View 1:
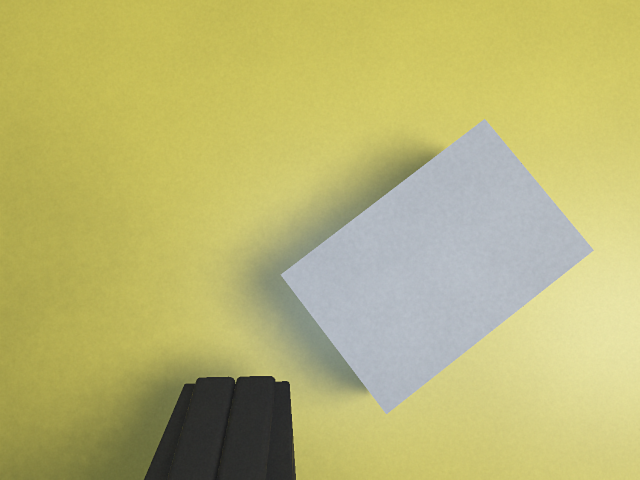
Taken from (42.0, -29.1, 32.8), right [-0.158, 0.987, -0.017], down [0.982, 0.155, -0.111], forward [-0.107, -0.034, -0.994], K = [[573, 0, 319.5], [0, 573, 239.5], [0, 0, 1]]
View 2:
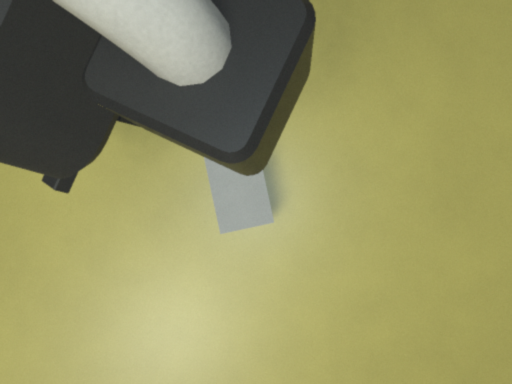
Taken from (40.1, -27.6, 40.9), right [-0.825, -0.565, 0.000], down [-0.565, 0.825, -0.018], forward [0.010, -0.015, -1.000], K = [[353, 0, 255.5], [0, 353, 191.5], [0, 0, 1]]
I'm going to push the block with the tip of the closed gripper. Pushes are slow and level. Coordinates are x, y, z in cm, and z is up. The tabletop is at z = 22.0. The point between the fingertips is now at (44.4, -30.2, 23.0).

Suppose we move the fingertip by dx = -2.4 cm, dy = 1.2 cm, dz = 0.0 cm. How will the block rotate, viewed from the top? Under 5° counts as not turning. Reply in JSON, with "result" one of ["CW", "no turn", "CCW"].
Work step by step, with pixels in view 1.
The push goes from (243, 438) to (335, 304).
In view 1, it goes mostly up.
The center of mass is at (425, 266).
The push's line passes left of the center of mass.
Pushing up, left of the center of mass, turns it clockwise.
Answer: {"result": "CW"}

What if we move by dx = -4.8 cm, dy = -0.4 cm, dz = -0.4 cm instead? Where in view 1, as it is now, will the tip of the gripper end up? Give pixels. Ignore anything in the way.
(267, 159)

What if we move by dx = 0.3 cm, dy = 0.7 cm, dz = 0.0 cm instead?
(284, 462)
